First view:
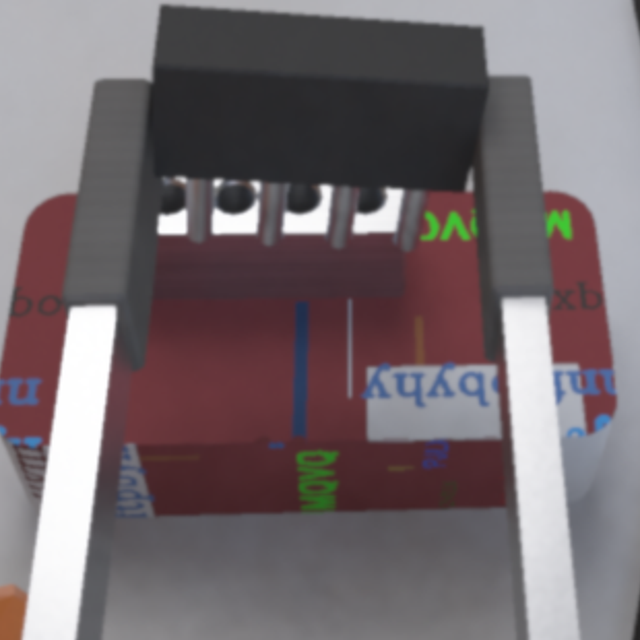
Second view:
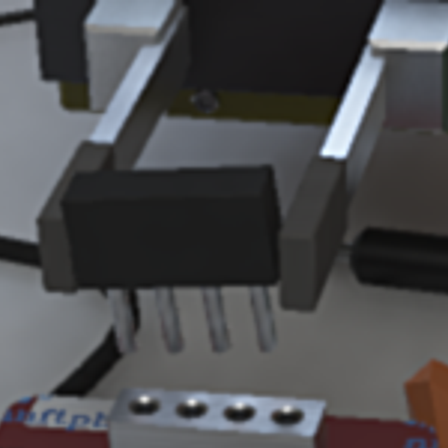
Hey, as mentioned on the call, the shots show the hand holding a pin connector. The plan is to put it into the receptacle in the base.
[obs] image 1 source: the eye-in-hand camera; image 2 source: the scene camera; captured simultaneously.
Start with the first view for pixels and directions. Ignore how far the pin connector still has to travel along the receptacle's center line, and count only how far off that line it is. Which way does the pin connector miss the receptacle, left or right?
right

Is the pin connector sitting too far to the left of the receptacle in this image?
No

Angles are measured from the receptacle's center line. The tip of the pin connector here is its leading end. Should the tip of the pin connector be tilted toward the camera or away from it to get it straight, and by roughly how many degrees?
Away from the camera, 4°

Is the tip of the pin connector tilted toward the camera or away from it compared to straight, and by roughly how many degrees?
Toward the camera, 4°

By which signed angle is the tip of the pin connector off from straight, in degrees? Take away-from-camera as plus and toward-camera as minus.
-4°

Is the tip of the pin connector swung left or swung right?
It's swung left.

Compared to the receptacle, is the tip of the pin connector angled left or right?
Left.

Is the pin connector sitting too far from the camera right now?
No

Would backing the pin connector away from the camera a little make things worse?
No
